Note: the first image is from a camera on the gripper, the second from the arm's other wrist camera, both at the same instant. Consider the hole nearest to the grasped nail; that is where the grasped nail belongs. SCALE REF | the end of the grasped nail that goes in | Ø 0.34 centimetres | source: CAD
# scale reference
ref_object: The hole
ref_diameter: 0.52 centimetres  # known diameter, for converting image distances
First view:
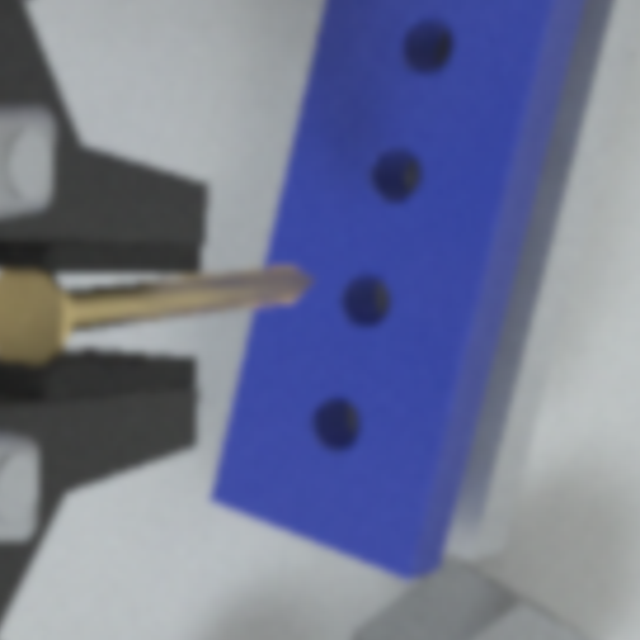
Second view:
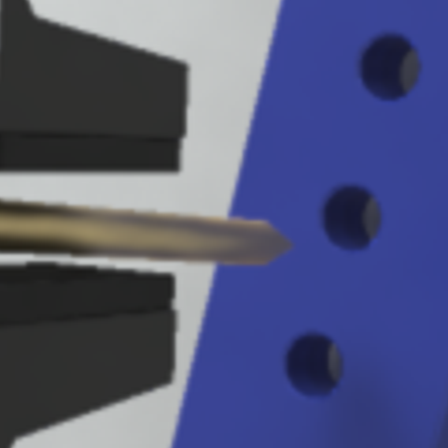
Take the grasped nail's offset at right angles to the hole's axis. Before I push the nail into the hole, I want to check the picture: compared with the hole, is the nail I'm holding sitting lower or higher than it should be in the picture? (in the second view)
lower

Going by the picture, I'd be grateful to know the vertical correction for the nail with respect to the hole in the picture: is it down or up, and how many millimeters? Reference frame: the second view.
Up, 2.0 mm

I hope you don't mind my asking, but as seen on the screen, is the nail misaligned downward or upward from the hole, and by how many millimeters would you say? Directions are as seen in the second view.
Downward, 2.0 mm

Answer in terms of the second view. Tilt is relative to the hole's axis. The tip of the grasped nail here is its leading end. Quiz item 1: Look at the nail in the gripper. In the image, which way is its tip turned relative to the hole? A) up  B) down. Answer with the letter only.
B
